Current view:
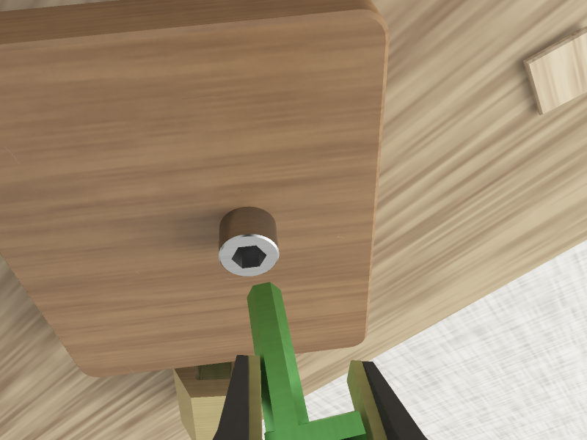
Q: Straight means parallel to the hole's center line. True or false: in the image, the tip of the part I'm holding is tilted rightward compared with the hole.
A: False

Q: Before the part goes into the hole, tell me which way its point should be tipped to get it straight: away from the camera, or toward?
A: Toward

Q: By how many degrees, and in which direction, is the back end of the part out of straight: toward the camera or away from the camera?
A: 2°, toward the camera

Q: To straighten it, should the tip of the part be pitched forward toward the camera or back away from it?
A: The tip should be pitched forward toward the camera.

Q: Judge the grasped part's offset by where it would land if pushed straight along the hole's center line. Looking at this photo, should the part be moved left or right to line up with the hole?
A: It should be moved left.
